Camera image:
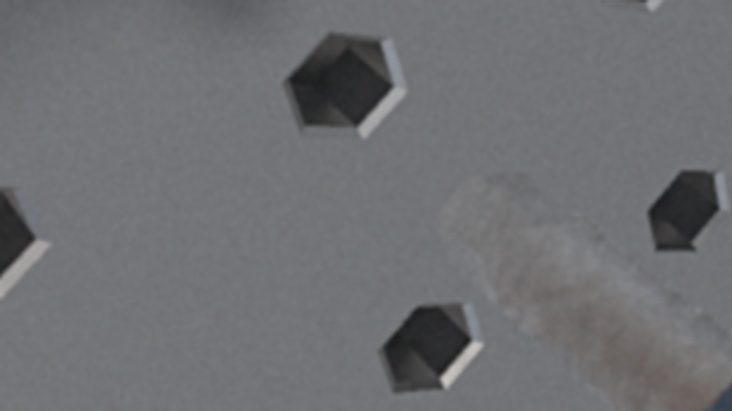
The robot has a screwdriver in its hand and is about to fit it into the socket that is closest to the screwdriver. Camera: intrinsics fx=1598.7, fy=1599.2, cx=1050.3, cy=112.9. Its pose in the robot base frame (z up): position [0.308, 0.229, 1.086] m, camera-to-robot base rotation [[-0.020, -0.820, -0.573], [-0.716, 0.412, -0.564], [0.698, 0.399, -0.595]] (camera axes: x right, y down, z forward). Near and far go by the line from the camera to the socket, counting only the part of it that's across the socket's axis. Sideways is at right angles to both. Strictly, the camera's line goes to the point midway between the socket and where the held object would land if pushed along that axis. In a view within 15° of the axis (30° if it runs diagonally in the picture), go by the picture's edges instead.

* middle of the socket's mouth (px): (346, 86)
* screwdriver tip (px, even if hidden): (484, 214)
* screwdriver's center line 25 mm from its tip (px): (667, 368)
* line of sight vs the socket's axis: 34°
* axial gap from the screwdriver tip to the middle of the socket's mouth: 24 mm
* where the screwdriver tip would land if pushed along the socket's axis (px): (344, 88)

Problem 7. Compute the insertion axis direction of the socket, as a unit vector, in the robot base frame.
[0.00, 0.00, -1.00]

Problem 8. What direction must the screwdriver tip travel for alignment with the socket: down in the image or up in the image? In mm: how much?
0 mm

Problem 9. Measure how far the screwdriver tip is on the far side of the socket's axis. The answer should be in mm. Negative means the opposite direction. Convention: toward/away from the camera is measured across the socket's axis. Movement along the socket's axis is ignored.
0

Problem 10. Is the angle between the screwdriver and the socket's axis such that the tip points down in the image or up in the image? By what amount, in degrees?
down, 1°

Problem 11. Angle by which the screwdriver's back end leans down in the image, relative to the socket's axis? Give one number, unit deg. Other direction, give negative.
-1

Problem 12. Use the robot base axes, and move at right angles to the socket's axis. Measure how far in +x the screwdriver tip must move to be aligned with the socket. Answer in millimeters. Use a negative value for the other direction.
0

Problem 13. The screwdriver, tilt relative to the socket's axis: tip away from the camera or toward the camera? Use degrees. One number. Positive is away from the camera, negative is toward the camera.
2

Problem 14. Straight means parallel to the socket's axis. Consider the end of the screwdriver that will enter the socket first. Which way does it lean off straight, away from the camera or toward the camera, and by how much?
Away from the camera, 2°

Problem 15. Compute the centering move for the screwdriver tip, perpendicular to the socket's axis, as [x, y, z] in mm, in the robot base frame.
[0.0, -0.3, 0.0]

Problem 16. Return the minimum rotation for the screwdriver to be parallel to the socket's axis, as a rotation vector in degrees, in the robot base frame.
[0, -2, 0]
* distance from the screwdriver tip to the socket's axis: 0 mm
